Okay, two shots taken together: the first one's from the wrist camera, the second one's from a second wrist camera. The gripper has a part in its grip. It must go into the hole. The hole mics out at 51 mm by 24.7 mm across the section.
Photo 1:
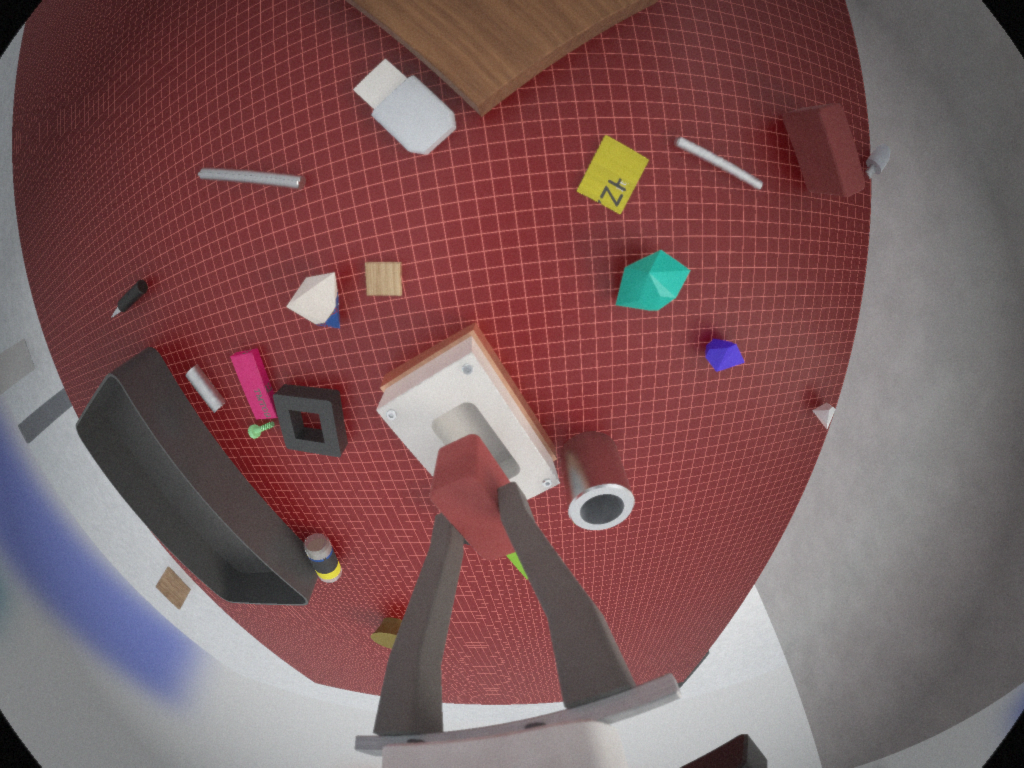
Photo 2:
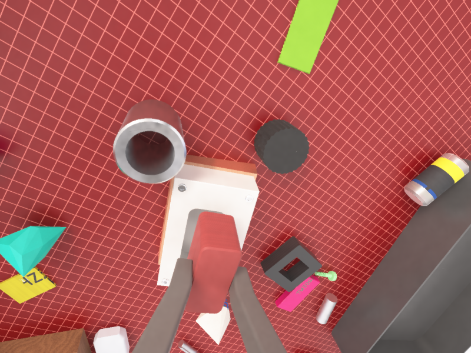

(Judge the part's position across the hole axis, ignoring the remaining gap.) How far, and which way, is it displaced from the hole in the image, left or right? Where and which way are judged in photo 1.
1 mm right
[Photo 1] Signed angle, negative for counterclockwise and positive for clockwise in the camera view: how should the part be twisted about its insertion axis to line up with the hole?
-2.4°
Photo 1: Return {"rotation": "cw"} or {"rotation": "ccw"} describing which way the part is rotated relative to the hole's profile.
{"rotation": "cw"}
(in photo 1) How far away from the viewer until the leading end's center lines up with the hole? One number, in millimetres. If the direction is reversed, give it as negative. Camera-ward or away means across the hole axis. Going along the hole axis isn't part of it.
-9
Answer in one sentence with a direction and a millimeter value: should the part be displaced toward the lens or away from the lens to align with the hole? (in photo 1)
It should be displaced 9 mm toward the lens.
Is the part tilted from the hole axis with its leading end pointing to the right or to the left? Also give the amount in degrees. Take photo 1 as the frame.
Right, 3.0 degrees
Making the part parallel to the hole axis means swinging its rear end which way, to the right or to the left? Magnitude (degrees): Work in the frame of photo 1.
Right, 3.0 degrees
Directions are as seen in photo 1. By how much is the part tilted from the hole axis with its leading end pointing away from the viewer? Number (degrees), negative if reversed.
0.4
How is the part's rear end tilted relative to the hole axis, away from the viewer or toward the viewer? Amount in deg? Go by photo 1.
Toward, 0.4 degrees
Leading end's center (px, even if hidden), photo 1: [481, 476]
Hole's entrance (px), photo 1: [477, 449]
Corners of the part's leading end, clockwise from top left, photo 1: [437, 449], [475, 432], [521, 500], [487, 514]
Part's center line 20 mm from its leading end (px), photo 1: [480, 504]
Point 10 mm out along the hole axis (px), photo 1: [478, 461]
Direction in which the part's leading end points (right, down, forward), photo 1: [-0.05, -0.41, 0.91]
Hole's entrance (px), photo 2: [201, 241]
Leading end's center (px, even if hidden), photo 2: [208, 243]
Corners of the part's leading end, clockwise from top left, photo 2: [201, 211], [233, 216], [215, 271], [185, 268]
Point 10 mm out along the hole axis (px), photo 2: [201, 251]
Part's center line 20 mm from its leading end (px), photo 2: [210, 266]
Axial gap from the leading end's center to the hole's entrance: 11 mm
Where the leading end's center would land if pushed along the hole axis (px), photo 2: [208, 232]
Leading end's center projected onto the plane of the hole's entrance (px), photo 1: [480, 462]
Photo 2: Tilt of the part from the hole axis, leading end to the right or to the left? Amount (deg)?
Left, 2.0 degrees
